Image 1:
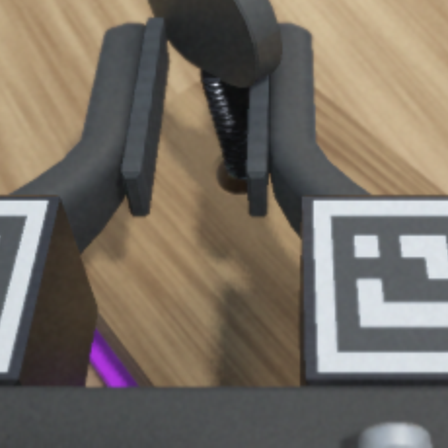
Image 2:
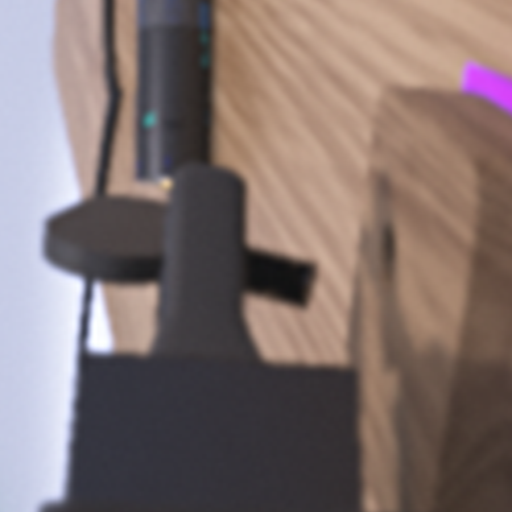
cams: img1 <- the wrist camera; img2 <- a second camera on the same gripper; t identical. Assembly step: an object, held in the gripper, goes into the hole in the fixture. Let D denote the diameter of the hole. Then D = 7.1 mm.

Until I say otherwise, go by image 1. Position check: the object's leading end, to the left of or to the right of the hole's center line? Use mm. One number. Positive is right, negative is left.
+1.2
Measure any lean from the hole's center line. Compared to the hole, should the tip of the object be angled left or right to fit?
Left.
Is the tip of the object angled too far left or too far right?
Too far right
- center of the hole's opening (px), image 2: (387, 255)
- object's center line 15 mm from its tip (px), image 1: (222, 67)
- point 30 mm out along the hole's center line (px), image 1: (225, 22)
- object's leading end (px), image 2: (311, 286)
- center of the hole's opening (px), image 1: (240, 170)
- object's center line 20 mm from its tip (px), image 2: (146, 242)
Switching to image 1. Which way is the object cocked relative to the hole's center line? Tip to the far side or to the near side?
near side
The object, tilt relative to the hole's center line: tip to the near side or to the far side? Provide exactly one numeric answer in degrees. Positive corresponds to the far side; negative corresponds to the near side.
-19
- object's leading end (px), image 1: (248, 166)
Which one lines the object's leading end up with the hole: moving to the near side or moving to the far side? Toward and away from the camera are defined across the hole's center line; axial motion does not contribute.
far side
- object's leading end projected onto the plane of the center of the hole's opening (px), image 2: (394, 292)
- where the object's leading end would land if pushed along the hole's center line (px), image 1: (252, 206)
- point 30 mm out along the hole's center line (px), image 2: (130, 236)
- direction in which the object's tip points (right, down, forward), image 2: [0.95, 0.22, -0.24]
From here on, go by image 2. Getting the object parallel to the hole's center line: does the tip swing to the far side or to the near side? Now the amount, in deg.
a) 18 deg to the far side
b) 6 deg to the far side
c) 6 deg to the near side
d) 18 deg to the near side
a
